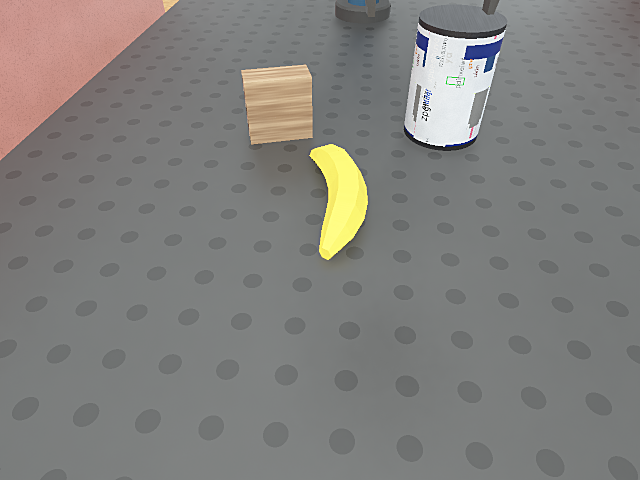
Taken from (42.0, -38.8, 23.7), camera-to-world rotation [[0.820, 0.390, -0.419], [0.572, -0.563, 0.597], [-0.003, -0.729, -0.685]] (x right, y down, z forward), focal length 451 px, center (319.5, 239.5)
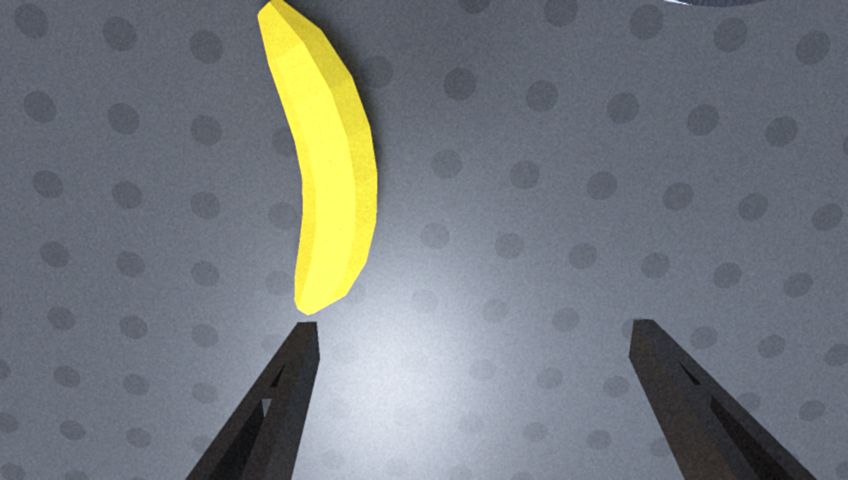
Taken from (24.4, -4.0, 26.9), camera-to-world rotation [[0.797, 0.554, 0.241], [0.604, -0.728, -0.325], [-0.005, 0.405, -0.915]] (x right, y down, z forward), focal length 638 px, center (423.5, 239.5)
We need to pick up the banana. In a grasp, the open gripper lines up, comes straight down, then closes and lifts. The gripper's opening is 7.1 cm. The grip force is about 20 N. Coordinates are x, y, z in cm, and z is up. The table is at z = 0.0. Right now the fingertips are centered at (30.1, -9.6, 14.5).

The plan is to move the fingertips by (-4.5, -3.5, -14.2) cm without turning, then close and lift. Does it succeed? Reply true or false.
true
